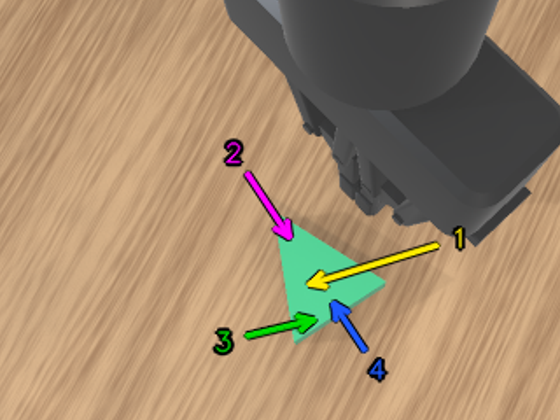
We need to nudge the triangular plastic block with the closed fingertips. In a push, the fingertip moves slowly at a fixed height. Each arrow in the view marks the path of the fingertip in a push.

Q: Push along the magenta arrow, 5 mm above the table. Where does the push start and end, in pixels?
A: From [247, 174] to [289, 236]

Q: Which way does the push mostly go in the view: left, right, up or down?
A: down

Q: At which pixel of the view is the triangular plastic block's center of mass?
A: [318, 280]

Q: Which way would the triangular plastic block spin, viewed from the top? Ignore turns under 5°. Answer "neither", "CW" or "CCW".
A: neither
